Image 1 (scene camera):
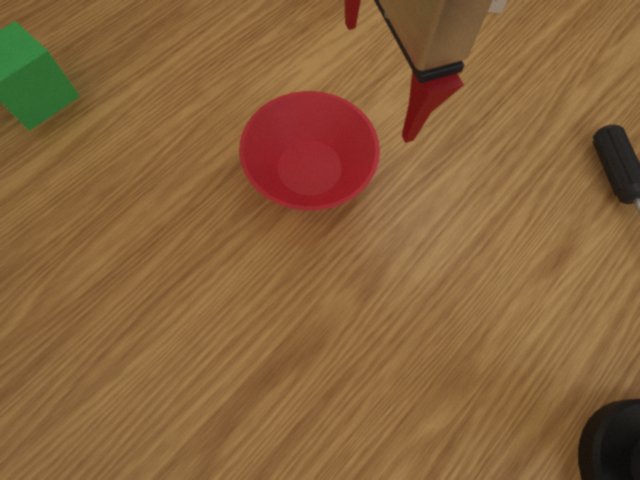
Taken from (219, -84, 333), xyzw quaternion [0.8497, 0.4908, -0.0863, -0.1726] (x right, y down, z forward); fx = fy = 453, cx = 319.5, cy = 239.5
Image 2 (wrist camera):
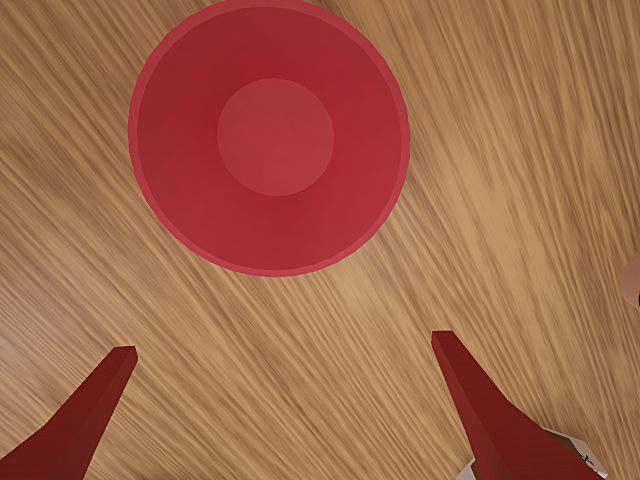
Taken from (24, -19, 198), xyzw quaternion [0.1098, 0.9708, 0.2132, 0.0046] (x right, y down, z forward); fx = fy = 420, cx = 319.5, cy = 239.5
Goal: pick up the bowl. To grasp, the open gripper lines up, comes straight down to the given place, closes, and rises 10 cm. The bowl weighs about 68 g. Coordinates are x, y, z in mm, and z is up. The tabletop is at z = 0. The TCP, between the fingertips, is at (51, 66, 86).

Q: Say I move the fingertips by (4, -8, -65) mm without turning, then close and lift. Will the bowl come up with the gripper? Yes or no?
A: No

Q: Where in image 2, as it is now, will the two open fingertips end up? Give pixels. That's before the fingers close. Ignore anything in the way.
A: (172, 246) and (382, 237)
